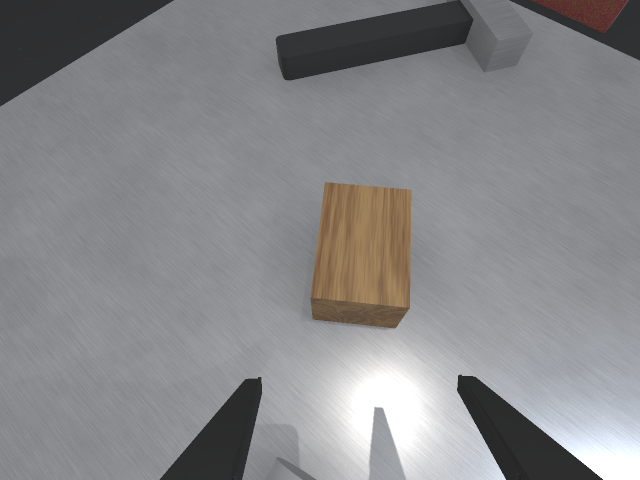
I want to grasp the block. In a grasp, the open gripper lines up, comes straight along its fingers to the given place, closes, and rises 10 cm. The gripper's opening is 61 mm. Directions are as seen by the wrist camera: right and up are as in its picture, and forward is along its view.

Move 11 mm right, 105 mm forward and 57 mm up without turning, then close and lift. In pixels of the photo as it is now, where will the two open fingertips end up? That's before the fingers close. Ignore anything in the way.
(307, 220) and (412, 219)

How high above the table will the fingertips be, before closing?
28 mm

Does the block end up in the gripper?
Yes

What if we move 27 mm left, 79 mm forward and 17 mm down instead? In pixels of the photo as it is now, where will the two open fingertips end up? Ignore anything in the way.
(233, 362) and (351, 360)

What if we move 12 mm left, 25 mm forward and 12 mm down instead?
(240, 393) and (402, 391)
